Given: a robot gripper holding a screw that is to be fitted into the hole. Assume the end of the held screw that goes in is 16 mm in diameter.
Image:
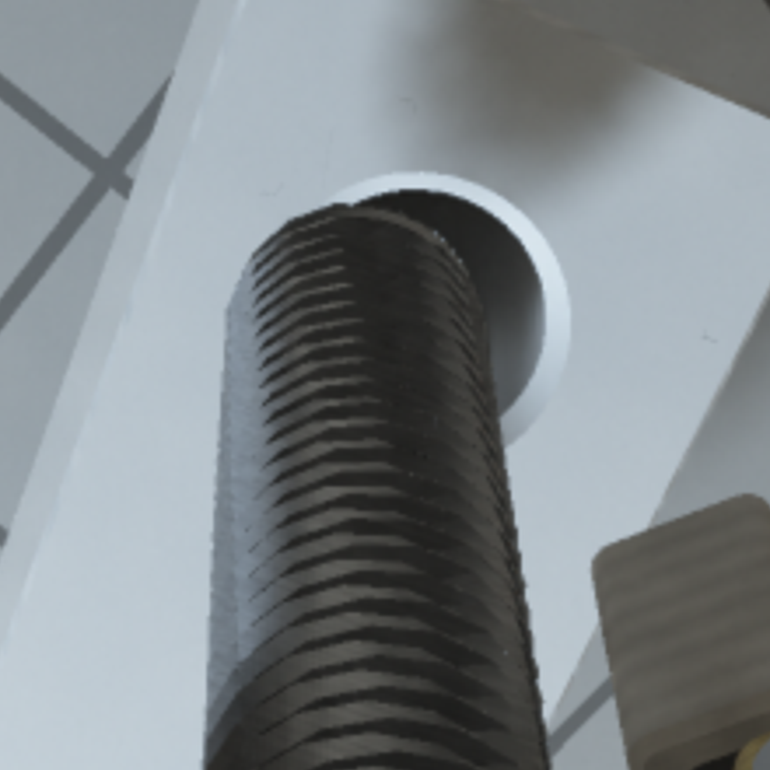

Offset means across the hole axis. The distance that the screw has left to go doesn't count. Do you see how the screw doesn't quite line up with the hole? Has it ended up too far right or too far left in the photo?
It's ended up too far left.

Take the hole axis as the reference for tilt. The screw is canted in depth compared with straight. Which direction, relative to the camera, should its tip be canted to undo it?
Away from the camera

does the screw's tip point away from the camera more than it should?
no

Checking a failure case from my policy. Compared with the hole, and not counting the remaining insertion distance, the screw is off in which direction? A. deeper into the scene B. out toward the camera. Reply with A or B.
B
